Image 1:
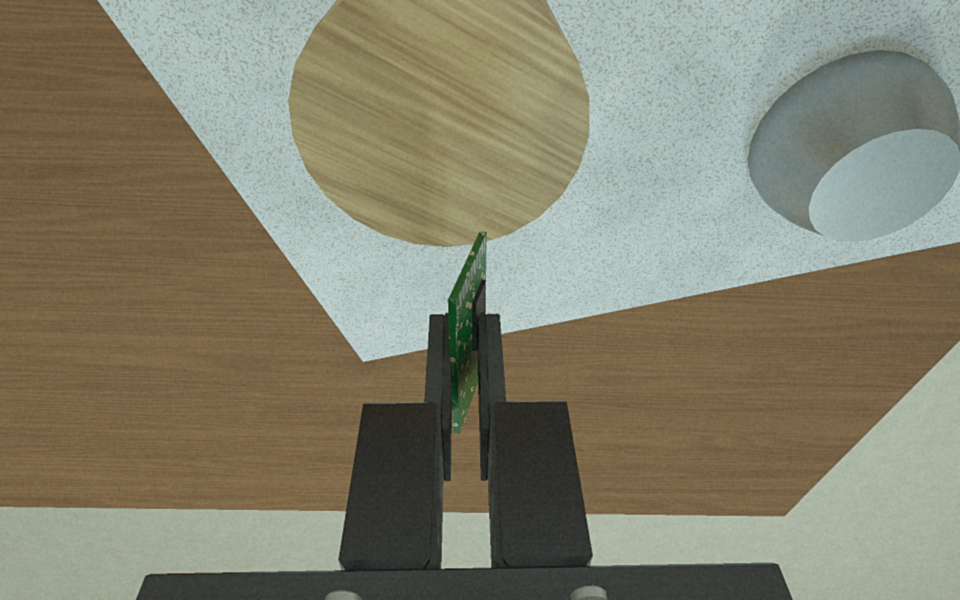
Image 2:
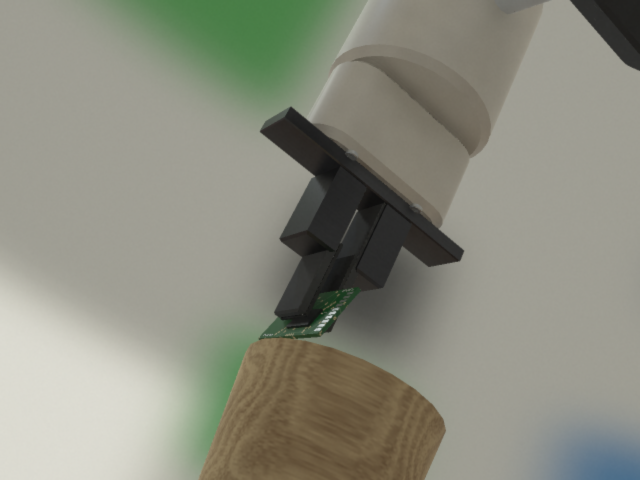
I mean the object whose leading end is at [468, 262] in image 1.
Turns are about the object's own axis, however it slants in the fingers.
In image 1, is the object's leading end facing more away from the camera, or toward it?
Toward

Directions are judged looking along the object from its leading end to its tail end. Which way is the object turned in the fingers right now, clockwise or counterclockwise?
Clockwise

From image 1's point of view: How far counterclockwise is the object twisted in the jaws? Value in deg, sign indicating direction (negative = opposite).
-16

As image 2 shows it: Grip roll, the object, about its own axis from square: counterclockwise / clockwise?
Clockwise
